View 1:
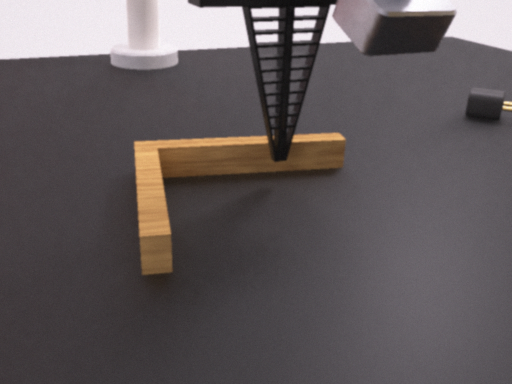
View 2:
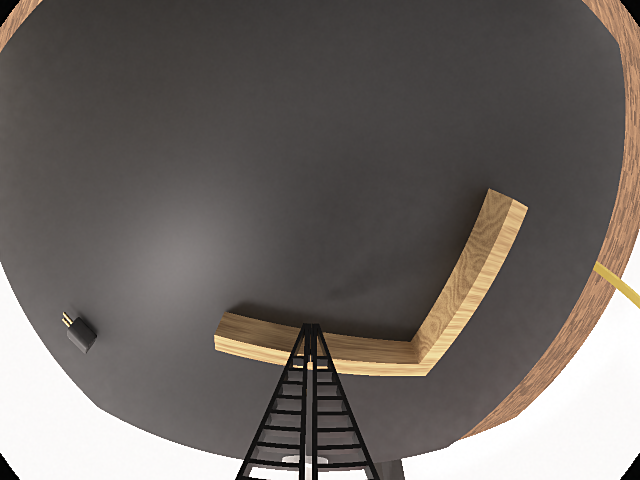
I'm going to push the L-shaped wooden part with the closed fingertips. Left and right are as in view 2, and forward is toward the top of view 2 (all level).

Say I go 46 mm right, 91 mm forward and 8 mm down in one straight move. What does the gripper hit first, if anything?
Nothing
